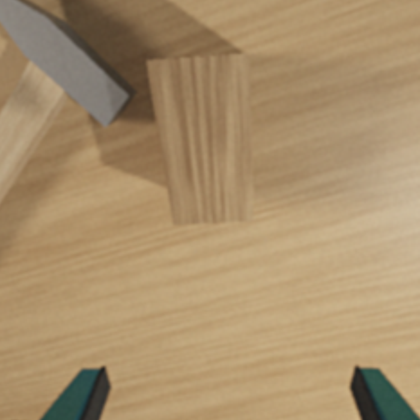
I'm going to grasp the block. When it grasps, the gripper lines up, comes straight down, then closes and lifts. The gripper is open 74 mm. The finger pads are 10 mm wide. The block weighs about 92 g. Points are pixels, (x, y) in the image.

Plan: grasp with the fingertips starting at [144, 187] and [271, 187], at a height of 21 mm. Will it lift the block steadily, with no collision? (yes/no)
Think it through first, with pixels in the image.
Way in: clear.
The fingers overlap it by 28 mm from their tips.
Width at the pads: 42 mm
Once gripped, the pads press on it head-on.
Weight: about 92 g
Center of mass: [208, 139], 27 mm horizontally from the middle of where it's gripped
The pads can hold that.
Answer: yes
